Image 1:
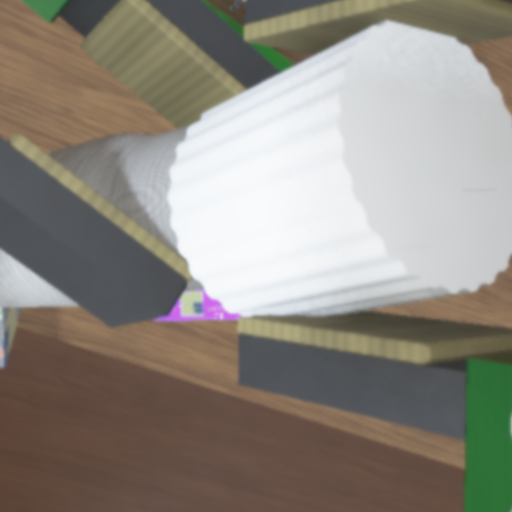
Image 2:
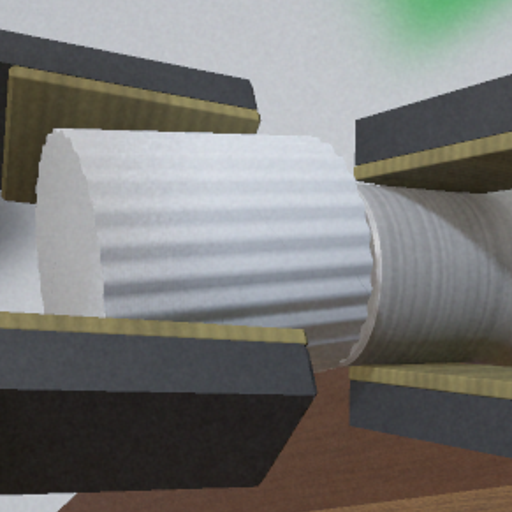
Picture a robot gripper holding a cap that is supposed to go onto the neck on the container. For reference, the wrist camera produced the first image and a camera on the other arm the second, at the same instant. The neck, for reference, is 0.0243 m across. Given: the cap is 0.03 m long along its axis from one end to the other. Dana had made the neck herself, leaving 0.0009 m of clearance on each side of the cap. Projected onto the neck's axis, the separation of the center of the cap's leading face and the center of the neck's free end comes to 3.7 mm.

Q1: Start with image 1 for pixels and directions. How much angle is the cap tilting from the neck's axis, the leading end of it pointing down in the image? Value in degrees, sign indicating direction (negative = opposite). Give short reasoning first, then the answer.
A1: Leading end at [265, 210]
20 mm back along its center line: [374, 174]
If it were straight, that would be at [376, 195]
The difference has a component of 21.4 px up in the image
At about 8.72 px/mm, that's 21.4 / 8.72 = 2.5 mm
Its tail end leans asin(2.5 / 20) = 7° that way, so its leading end points down in the image
=> +7
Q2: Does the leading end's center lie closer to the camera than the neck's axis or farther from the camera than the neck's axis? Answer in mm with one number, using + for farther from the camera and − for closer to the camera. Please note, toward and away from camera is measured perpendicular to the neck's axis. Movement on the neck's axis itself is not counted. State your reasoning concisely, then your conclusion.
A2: Image 1: leading end at [265, 210], neck at [256, 200]
Image 2: leading end at [307, 256], neck at [332, 275]
Let g be the gap along the axis, d the offset away from image 1's camera, and s the offset downward in image 1
s ≈ 1.6 mm
In image 1 it looks 1.0 mm out along the axis: 0.64 g + 0.77 d - 0.01 s = 1.0
In image 2 it looks 3.3 mm out along the axis: 0.9 g + 0.29 d + 0.33 s = 3.3
Solving: g = 3.6 mm, d = -1.7 mm
=> -1.7
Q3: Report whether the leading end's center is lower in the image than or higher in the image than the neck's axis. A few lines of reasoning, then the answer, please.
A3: Leading end at [265, 210], neck at [256, 200]
Gap along the axis ≈ 3.7 mm
Pushed straight on, it lands at [248, 213]
Its miss has a component of 12.0 px down in the image
Scale that way ≈ 7.36 px/mm
Offset = 12.0 / 7.36 = 1.6 mm
=> Lower
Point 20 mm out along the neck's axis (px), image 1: [361, 183]
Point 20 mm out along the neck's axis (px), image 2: [182, 271]
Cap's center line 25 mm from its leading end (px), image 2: [111, 268]
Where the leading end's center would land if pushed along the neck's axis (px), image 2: [332, 257]
